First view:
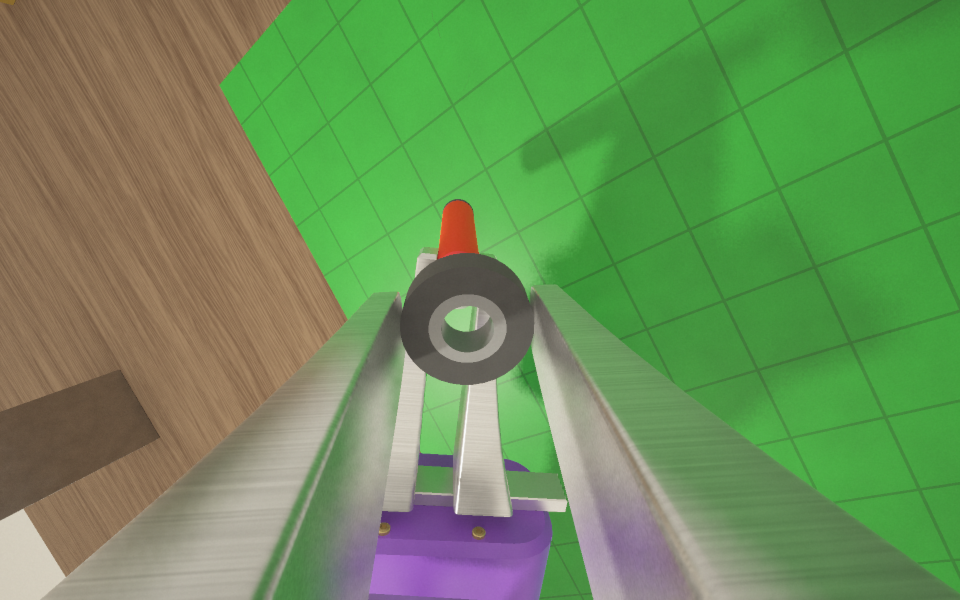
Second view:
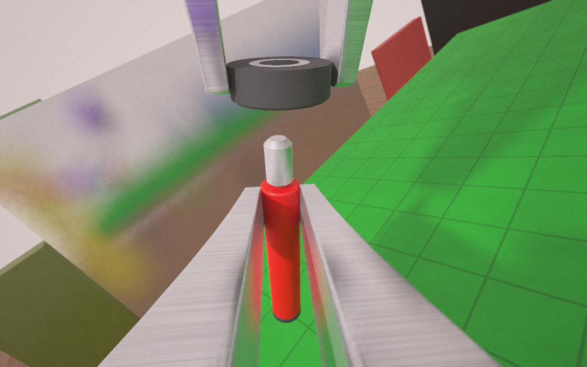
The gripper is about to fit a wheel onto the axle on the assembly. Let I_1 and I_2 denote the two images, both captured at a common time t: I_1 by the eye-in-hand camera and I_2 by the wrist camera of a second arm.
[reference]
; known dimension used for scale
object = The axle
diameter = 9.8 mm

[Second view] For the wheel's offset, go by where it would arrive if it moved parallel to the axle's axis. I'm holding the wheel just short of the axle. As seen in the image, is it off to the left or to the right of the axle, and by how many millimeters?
To the right, 1.7 mm

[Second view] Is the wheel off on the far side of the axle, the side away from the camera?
Yes

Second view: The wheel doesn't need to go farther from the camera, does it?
No, it doesn't.
